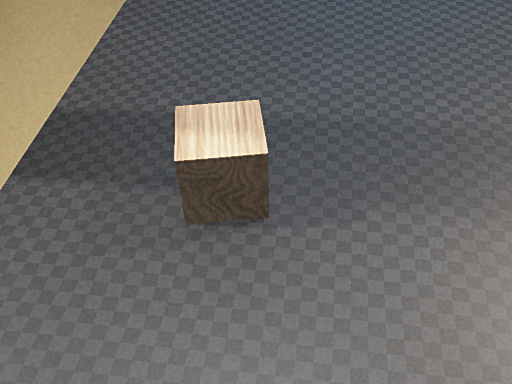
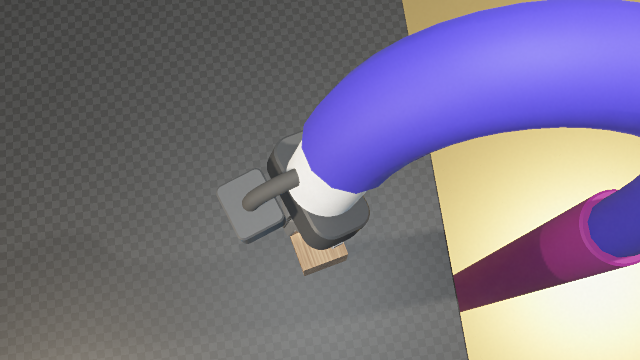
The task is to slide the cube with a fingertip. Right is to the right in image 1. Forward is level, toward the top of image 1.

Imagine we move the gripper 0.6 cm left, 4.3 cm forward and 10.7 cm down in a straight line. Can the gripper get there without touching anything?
No
